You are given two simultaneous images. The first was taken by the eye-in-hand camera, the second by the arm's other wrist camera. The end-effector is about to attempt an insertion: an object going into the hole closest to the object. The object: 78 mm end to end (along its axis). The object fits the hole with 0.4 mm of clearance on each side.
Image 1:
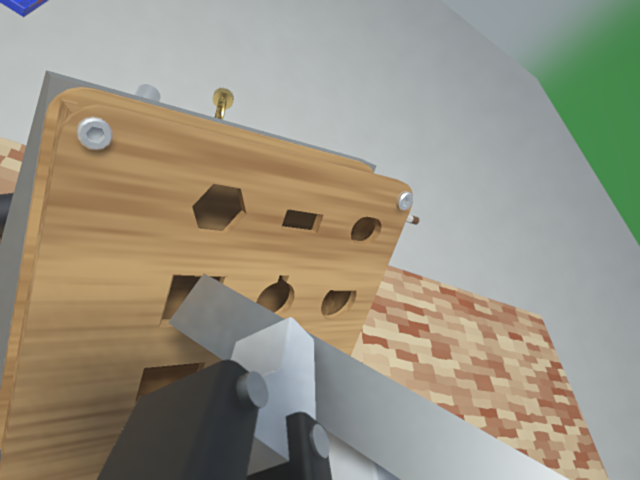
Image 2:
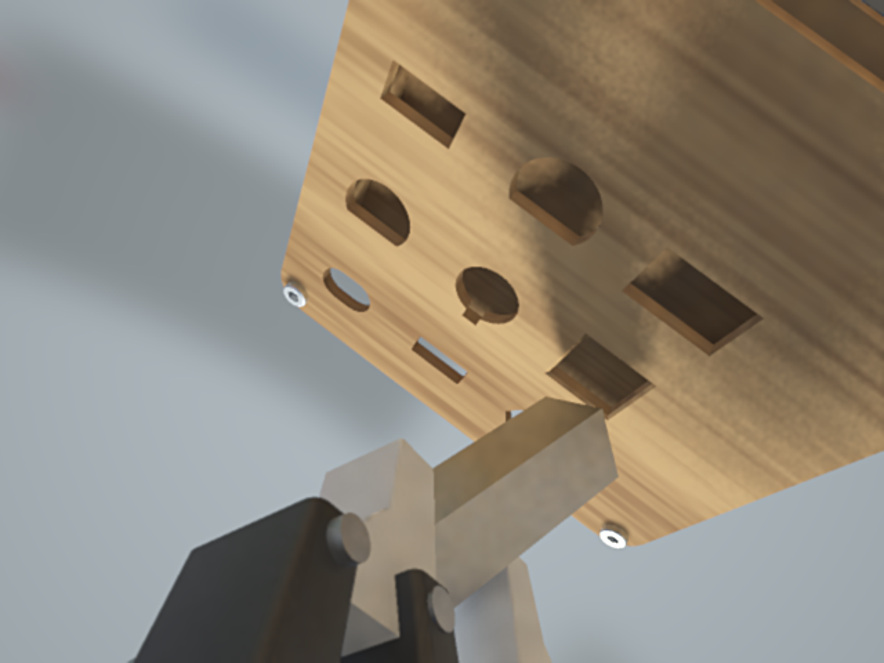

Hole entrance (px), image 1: [194, 301]
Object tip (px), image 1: [200, 308]
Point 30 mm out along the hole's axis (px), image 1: [245, 375]
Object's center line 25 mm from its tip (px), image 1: [283, 359]
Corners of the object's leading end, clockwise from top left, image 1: [203, 273], [228, 295], [197, 340], [167, 322]
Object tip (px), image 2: [580, 435]
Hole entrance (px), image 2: [597, 379]
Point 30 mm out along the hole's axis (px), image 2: [529, 511]
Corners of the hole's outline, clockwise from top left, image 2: [547, 373], [586, 336], [651, 385], [606, 417]
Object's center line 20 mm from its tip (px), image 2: [498, 494]
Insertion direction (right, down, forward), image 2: [0.49, -0.62, 0.61]
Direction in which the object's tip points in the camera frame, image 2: [0.77, -0.38, 0.51]
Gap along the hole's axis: 9.5 mm
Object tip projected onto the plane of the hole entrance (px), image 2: [599, 398]
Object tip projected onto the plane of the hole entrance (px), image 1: [186, 288]
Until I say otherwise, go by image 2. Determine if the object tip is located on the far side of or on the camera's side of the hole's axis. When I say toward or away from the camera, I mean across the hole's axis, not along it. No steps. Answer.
Far side
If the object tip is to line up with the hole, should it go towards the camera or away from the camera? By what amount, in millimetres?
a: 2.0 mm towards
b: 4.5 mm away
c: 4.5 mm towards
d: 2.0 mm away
c
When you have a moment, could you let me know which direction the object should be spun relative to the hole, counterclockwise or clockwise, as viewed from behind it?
Counterclockwise
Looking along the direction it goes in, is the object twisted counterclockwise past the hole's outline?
No.
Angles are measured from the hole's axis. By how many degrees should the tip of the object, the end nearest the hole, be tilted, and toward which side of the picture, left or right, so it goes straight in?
22° to the left
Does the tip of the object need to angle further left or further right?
Further left
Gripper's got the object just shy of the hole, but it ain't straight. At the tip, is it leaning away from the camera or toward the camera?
Away
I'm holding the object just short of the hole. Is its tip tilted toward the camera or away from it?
Away from the camera.
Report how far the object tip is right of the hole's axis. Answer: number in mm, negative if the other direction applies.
+1.8
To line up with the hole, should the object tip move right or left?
Left
